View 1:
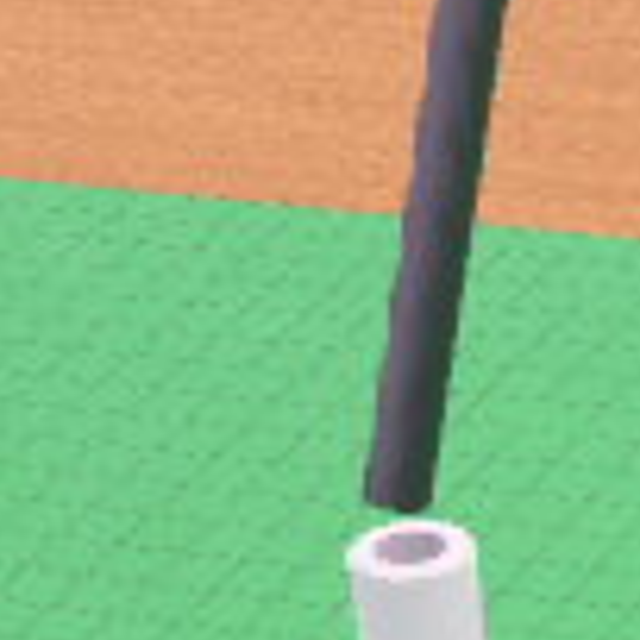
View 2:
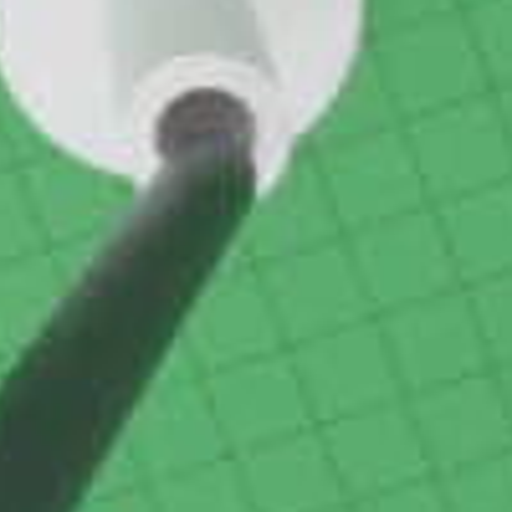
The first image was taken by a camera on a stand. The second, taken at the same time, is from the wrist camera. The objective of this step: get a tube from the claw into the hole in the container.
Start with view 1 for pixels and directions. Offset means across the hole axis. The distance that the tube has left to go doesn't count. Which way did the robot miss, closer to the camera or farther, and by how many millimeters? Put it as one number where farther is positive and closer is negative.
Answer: +1.2 mm
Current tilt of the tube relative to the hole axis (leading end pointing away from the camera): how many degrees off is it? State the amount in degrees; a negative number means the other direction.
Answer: -6
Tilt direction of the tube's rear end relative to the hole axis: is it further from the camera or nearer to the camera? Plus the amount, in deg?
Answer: further, 6°
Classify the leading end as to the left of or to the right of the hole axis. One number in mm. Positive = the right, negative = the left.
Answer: -1.0
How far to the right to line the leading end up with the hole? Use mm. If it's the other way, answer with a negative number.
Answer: 1.0
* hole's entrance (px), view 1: (411, 547)
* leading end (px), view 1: (396, 501)
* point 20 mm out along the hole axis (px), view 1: (392, 376)
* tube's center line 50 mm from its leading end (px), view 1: (463, 44)
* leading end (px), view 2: (210, 177)
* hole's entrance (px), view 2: (206, 136)
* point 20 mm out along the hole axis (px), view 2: (229, 229)
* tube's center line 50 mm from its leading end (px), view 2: (72, 390)
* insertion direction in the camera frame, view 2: [0.06, -0.25, 0.97]
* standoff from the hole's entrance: 5.0 mm
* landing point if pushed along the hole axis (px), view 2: (205, 155)
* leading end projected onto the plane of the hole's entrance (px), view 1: (400, 543)
